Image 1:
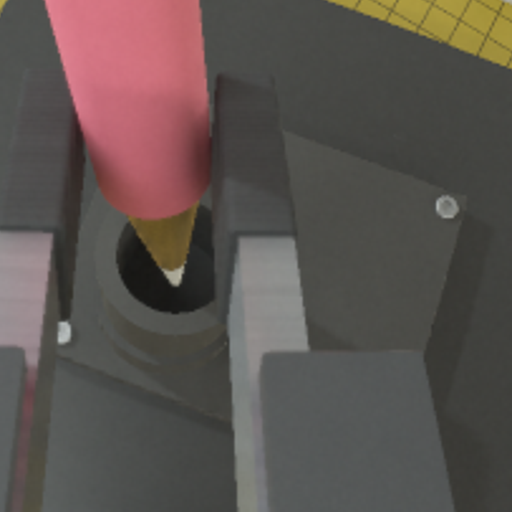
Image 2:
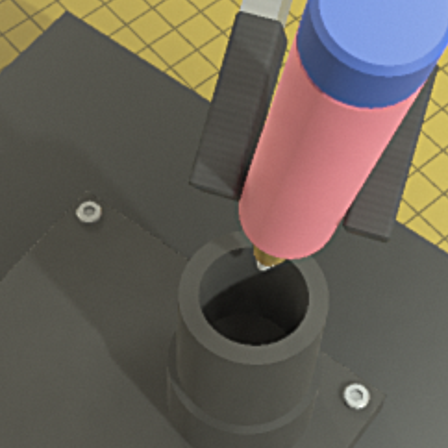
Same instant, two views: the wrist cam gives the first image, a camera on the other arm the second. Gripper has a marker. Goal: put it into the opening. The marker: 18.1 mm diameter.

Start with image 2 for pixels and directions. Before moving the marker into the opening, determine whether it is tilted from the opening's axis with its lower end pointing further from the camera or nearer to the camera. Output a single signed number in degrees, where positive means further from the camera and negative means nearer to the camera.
14
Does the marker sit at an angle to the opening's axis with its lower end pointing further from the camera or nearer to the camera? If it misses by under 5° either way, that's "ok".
further
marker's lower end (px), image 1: (175, 281)
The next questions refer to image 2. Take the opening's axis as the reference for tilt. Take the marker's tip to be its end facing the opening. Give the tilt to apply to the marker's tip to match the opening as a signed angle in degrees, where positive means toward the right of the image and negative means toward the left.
+5°
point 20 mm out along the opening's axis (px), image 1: (179, 228)
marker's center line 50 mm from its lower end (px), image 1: (148, 134)
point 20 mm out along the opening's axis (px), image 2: (260, 248)
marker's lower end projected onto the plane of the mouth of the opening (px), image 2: (261, 272)
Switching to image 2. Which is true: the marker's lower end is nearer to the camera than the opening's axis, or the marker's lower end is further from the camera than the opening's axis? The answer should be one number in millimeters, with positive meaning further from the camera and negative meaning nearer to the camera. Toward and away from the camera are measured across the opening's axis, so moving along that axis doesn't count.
6
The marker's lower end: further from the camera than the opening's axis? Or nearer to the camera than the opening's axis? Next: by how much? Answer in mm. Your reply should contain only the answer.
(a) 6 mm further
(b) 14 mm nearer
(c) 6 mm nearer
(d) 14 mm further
a
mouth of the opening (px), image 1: (175, 255)
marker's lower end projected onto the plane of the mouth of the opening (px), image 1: (175, 284)
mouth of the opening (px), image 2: (253, 295)
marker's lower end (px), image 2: (262, 266)
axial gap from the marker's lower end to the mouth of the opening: 3 mm
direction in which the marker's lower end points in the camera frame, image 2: [-0.07, 0.30, 0.95]
